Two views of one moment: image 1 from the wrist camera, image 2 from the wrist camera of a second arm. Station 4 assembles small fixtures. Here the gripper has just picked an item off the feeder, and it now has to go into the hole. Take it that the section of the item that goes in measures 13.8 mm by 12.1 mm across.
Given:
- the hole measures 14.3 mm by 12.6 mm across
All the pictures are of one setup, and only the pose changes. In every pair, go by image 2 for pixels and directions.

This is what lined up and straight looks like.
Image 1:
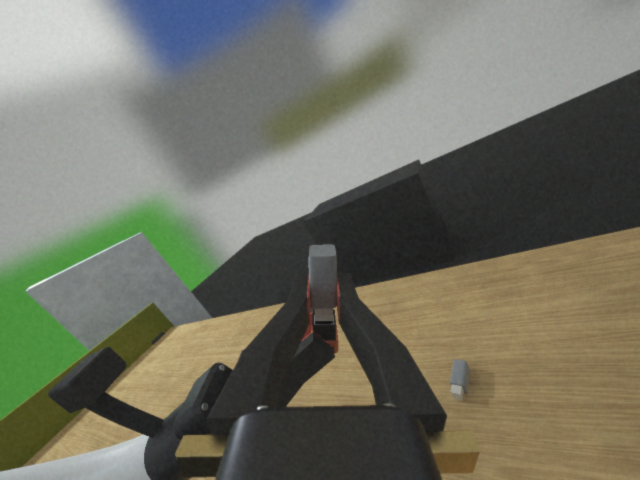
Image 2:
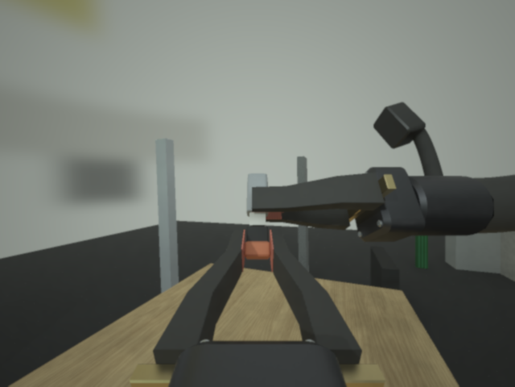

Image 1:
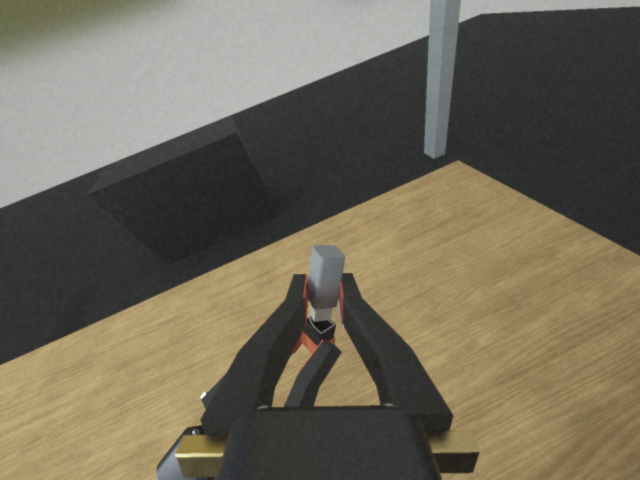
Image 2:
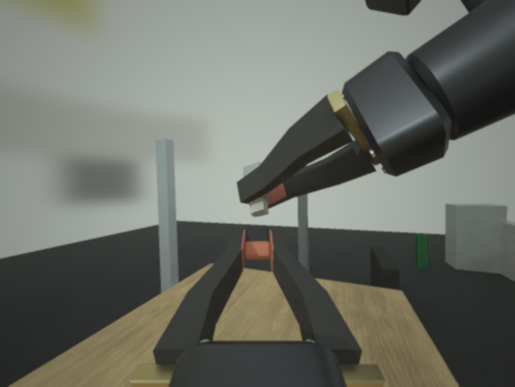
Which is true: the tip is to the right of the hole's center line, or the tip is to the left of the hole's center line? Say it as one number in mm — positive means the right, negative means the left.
+1.5
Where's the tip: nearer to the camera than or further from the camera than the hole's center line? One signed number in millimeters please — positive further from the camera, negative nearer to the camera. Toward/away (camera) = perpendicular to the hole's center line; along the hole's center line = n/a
-4.8
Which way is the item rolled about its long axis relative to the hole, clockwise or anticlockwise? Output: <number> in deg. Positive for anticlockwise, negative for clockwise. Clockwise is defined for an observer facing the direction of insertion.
-23
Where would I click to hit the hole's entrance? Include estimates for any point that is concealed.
[257, 229]
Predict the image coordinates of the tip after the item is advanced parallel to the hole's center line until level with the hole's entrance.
[259, 227]

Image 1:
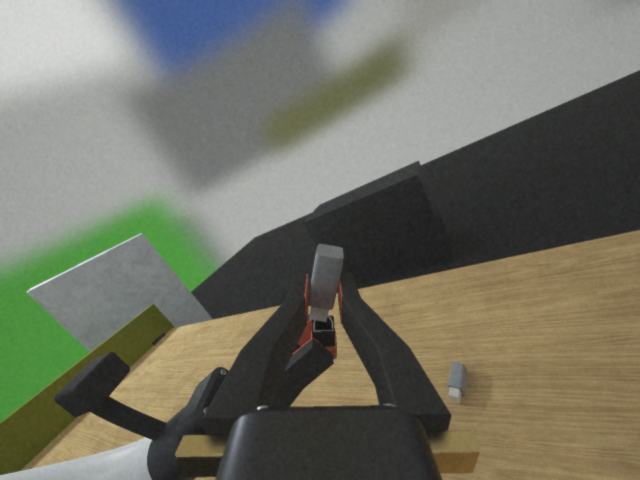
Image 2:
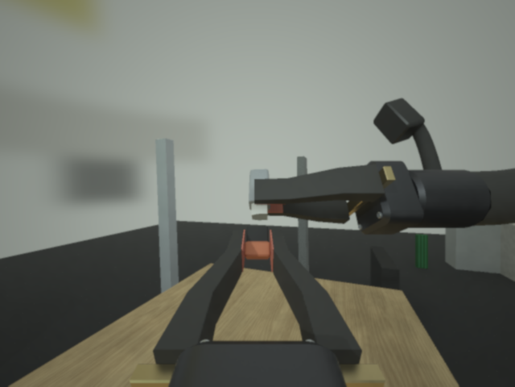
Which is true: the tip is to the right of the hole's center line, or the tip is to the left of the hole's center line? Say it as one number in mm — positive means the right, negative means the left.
+1.9
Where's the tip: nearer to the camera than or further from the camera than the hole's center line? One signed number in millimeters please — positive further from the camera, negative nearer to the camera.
-3.3
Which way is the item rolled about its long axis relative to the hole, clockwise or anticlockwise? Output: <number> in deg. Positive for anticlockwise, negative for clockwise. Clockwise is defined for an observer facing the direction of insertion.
-4
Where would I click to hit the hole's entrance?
[257, 229]
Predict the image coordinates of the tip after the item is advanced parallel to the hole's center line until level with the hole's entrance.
[259, 227]

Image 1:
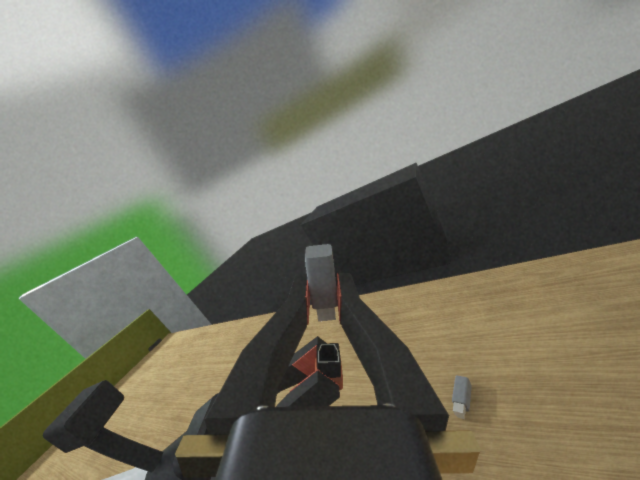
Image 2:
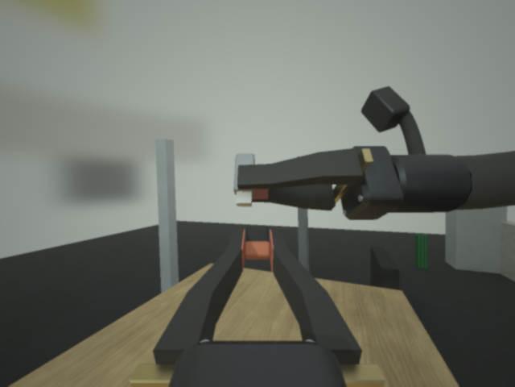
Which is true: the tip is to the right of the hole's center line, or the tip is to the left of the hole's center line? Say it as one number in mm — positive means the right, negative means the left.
-12.4
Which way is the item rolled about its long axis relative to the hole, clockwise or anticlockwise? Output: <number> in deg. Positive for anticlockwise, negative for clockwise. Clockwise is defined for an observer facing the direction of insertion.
-1
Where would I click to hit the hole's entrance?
[257, 229]
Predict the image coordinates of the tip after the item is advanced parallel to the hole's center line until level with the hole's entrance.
[243, 228]

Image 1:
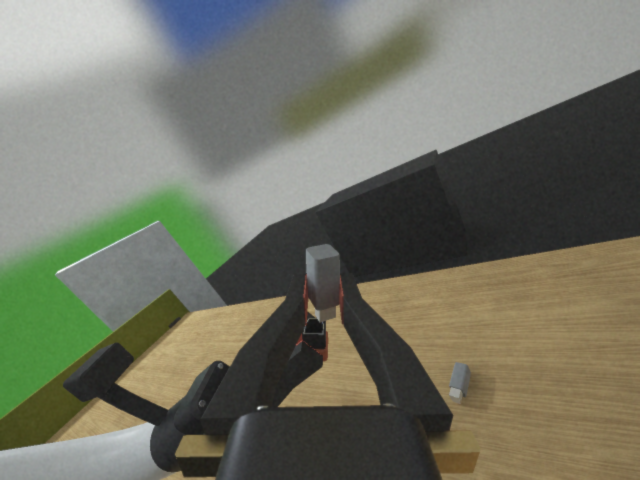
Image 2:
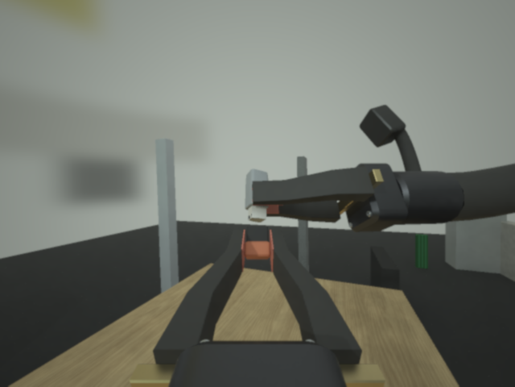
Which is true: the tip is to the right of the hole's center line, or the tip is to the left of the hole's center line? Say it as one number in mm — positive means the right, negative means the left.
-0.6
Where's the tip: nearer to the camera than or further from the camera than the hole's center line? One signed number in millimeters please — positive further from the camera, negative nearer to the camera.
+7.1
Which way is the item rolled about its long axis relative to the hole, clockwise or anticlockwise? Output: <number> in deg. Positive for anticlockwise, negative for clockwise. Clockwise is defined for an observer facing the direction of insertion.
+26
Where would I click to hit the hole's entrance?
[257, 229]
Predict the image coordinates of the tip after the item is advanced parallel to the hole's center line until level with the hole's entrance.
[256, 231]

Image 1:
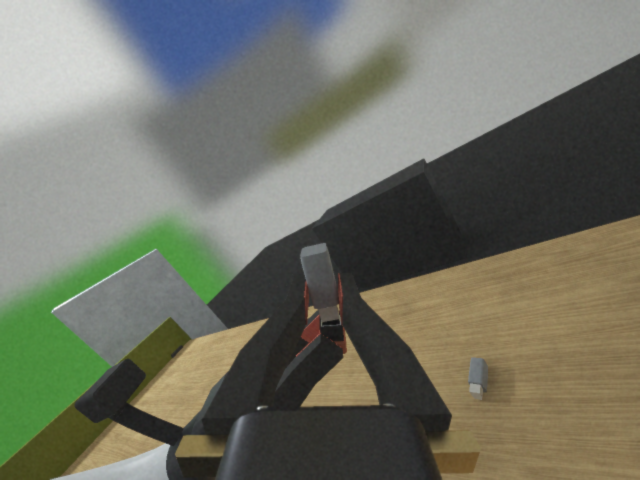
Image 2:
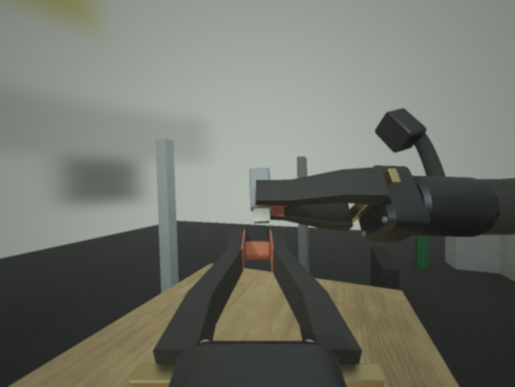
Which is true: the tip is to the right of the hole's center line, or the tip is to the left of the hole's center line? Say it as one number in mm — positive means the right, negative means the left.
+3.8
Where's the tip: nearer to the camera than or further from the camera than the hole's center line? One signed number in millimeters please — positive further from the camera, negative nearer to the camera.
+0.2
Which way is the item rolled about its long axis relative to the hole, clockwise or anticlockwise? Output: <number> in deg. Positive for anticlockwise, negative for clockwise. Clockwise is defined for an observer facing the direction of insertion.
+1
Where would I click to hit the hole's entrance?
[257, 229]
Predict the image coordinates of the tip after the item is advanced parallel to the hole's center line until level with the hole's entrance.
[261, 229]
